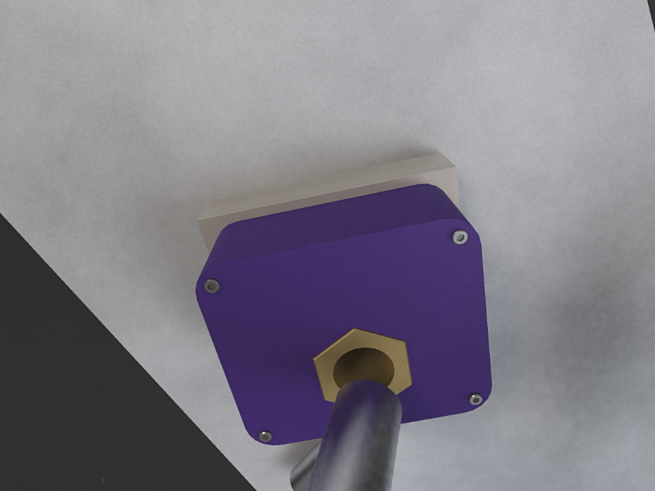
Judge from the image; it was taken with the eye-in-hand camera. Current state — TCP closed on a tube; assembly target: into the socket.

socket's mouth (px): (363, 372)
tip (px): (368, 406)
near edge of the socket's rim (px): (360, 347)
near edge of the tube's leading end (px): (364, 379)
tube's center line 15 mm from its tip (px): (358, 451)
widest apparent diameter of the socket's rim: 62 px
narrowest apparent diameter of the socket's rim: 49 px
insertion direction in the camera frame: [-0.03, -0.41, 0.91]
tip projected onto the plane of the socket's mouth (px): (363, 372)
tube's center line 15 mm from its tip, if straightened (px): (375, 452)
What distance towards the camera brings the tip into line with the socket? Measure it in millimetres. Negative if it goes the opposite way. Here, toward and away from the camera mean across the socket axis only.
0.0
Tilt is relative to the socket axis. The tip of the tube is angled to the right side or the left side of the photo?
It is angled to the right side.
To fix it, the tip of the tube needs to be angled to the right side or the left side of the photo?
It needs to be angled to the left side.
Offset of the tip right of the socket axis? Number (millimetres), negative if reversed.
-0.1
